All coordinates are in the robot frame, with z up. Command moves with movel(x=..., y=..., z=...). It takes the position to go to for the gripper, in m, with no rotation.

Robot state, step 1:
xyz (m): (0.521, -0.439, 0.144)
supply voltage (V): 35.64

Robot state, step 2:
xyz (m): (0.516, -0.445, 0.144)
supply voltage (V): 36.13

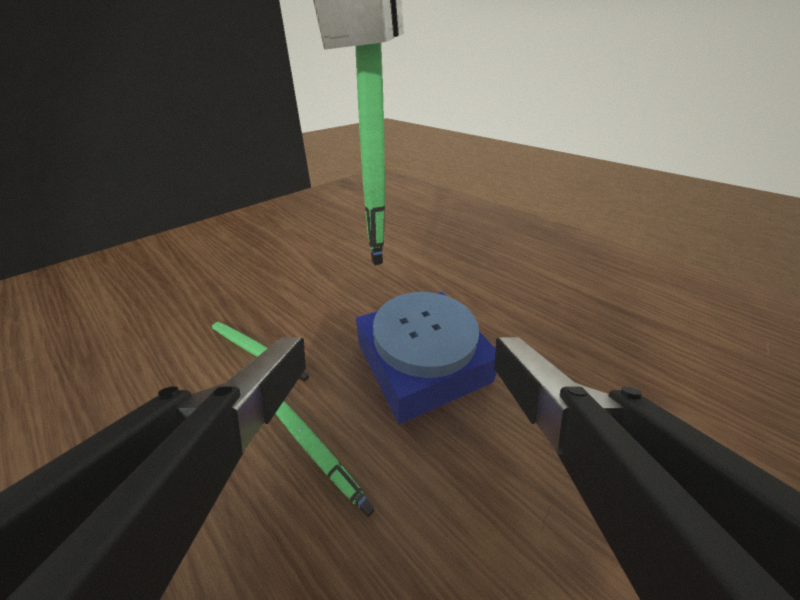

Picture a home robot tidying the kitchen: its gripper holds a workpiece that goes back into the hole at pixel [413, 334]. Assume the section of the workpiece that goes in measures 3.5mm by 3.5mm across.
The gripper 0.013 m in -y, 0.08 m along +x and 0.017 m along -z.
movel(x=0.596, y=-0.458, z=0.127)
